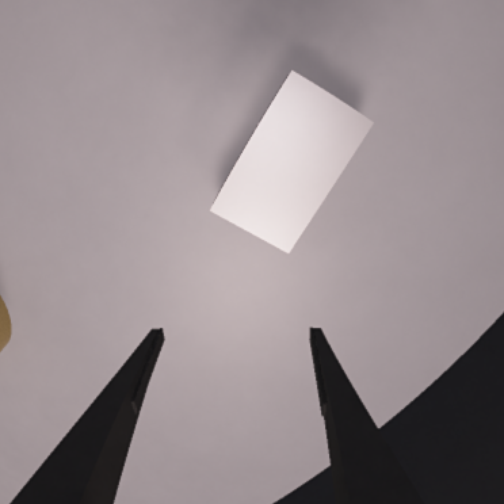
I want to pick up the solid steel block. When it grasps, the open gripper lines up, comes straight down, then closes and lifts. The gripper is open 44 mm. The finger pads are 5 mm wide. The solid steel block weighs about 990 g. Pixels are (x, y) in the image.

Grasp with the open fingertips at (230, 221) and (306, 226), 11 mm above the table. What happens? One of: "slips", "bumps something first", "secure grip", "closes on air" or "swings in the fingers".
slips
